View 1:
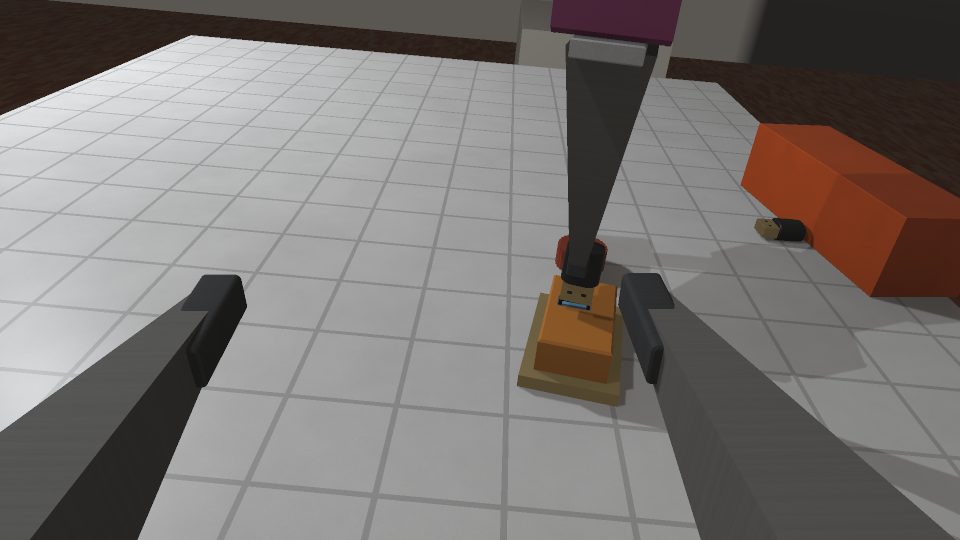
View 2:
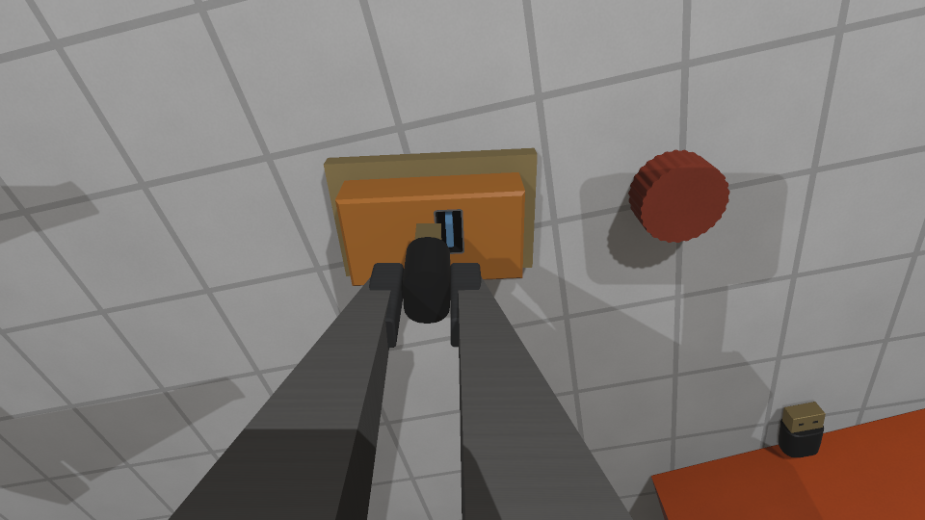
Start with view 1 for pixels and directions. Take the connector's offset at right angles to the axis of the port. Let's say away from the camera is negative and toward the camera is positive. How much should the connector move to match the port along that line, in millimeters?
-6.4 mm
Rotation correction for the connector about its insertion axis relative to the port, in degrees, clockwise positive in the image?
-3
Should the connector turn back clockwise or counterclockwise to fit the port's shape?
counterclockwise
